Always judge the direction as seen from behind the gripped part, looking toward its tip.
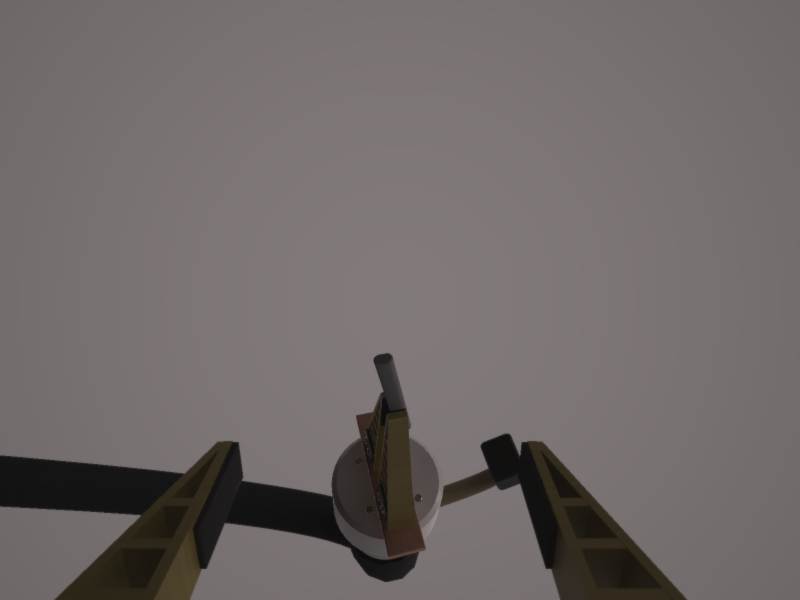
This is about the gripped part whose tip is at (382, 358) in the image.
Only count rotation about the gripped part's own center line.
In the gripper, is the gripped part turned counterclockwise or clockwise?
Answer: Counterclockwise

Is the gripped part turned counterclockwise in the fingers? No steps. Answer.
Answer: Yes
